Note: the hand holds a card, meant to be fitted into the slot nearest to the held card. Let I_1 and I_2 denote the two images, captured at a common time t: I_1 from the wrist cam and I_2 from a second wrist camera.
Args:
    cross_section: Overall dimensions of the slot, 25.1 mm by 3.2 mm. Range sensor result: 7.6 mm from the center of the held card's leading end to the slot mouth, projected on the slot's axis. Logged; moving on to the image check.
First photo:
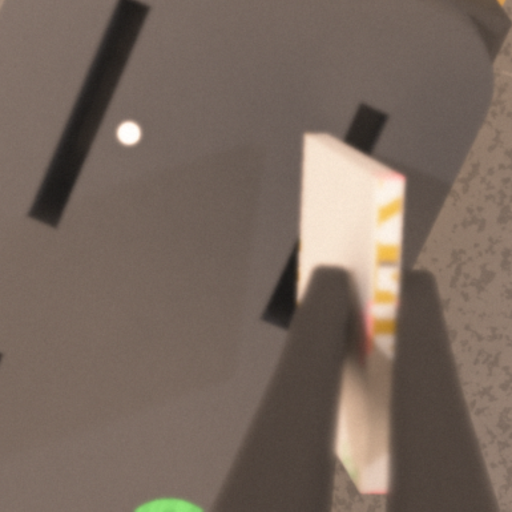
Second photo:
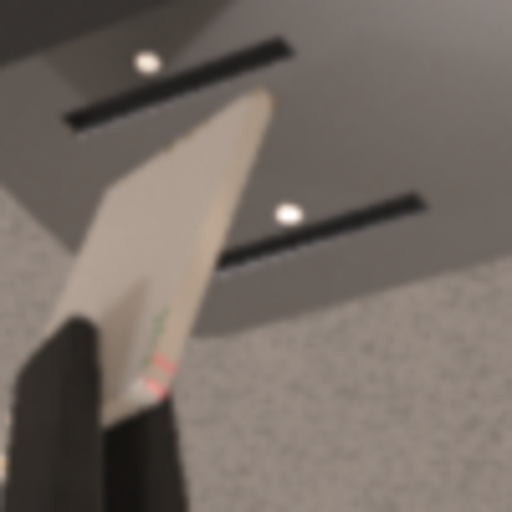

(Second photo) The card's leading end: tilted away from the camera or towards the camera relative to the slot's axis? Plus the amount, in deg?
away, 2°
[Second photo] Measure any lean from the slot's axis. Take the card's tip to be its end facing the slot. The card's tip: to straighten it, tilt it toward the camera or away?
Toward, by 2°.
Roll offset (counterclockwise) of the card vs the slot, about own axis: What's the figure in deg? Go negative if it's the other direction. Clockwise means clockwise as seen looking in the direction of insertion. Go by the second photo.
21
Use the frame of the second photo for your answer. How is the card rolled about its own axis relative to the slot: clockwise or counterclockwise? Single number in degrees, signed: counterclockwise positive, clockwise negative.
21
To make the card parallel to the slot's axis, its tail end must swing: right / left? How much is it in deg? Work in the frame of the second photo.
right, 14°
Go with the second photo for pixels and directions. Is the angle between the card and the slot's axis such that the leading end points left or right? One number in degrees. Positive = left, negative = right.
-14
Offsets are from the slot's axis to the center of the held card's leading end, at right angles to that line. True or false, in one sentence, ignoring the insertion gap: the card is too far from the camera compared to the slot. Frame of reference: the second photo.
False, it is not too far from the camera.
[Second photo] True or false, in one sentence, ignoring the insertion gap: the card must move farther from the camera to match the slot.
True, it must move farther from the camera.
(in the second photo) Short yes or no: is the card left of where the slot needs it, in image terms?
No
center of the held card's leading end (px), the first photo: [310, 257]
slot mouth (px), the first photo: [323, 219]
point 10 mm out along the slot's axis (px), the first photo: [318, 247]
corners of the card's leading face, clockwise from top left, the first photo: [305, 133], [326, 134], [315, 378], [294, 378]
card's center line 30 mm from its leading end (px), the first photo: [376, 331]
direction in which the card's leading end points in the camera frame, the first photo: [-0.20, -0.11, 0.97]
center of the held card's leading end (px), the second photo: [188, 146]
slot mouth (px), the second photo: [174, 88]
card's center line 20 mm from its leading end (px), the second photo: [118, 316]
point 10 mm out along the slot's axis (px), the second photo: [167, 172]
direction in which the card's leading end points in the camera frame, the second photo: [0.35, -0.61, 0.71]
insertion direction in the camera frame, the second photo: [0.11, -0.67, 0.73]
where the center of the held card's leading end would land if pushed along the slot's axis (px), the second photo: [192, 83]
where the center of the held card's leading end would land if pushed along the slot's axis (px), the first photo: [314, 236]
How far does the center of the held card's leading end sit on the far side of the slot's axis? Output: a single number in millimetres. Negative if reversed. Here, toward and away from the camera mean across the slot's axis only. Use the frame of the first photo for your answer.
2
